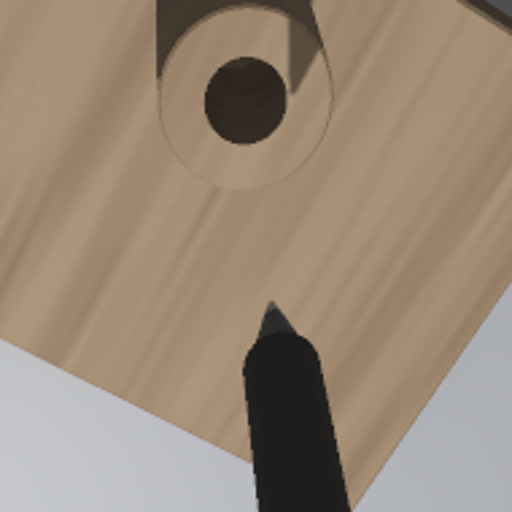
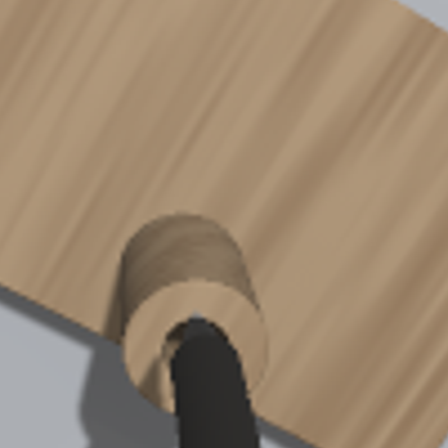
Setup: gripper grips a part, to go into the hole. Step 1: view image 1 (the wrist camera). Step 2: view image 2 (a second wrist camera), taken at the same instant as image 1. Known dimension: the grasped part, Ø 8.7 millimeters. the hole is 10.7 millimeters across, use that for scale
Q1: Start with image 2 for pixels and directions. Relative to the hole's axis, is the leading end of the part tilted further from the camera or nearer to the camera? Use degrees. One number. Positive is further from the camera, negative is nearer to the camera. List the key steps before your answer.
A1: Leading end at (195, 313)
30 mm back along its center line: (211, 401)
If it were straight, that would be at (211, 393)
The difference has a component of 7.9 px further from the camera
At about 8.02 px/mm, that's 7.9 / 8.02 = 1.0 mm
Its tail end leans asin(1.0 / 30) = 2° that way, so its leading end points nearer to the camera
Answer: -2

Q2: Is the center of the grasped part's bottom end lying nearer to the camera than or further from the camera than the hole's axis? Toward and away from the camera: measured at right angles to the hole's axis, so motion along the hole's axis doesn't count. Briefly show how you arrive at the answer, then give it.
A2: Image 2: leading end at (195, 313), hole at (196, 350)
Image 1: leading end at (271, 304), hole at (245, 101)
Let g be the gap along the axis, d the offset away from image 2's camera, and s the offset to the right in image 2
s ≈ 0.9 mm
In image 2 it looks -5.0 mm out along the axis: 0.34 g + 0.94 d - 0.01 s = -5.0
In image 1 it looks 22.5 mm out along the axis: 0.29 g - 0.96 d + 0.01 s = 22.5
Solving: g = 27.3 mm, d = -15.2 mm
Answer: nearer
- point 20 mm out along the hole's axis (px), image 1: (253, 154)
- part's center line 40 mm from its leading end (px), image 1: (294, 452)
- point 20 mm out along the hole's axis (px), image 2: (205, 397)
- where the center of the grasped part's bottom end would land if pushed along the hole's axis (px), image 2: (183, 257)
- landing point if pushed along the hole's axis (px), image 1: (258, 220)
